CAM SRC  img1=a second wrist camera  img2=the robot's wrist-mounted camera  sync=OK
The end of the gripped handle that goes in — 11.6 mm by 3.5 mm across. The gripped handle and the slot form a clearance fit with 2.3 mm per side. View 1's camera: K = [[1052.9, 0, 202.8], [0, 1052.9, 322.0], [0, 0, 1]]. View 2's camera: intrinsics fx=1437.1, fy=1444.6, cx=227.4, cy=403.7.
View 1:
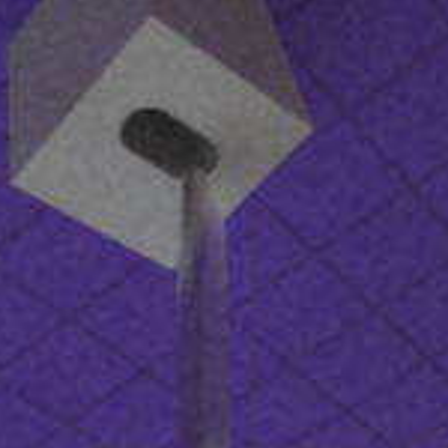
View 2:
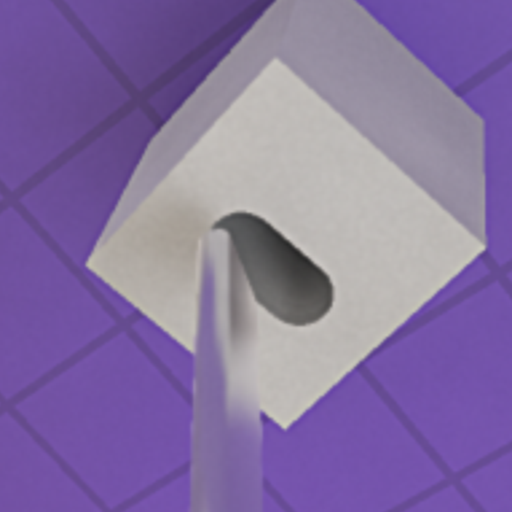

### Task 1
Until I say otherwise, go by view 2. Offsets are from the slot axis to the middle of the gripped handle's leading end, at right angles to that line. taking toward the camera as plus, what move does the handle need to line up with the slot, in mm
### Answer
-2.8 mm

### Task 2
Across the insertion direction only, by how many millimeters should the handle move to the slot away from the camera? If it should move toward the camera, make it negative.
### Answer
+2.8 mm

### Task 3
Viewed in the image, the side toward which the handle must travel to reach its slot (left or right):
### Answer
Right

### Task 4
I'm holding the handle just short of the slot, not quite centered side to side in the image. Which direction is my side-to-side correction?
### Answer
Rightward.

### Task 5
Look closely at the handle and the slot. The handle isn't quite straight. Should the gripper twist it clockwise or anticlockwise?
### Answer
anticlockwise

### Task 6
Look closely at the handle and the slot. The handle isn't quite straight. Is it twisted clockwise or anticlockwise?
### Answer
clockwise

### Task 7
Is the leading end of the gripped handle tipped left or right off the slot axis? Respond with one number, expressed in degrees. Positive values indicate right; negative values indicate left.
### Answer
-10

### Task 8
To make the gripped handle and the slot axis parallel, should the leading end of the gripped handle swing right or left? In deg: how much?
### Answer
10 degrees right

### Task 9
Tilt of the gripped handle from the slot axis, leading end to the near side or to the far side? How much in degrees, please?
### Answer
4 degrees to the near side
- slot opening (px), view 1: (170, 145)
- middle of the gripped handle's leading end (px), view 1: (203, 188)
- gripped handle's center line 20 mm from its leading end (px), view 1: (203, 269)
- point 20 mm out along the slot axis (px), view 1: (188, 234)
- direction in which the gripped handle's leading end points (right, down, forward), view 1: [0.00, -0.61, 0.79]
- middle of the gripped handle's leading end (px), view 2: (228, 256)
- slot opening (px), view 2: (270, 269)
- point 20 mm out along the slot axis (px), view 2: (246, 357)
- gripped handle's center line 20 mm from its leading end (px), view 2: (228, 368)
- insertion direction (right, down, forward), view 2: [0.14, -0.51, 0.85]
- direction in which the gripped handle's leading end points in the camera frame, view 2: [0.00, -0.61, 0.79]
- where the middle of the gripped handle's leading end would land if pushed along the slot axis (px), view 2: (235, 234)
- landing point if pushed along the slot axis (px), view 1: (197, 165)

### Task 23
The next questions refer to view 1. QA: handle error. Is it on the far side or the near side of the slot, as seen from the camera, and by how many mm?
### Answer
Far side, 4.6 mm

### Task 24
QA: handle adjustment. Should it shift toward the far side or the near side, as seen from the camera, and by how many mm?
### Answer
Near side, 4.6 mm
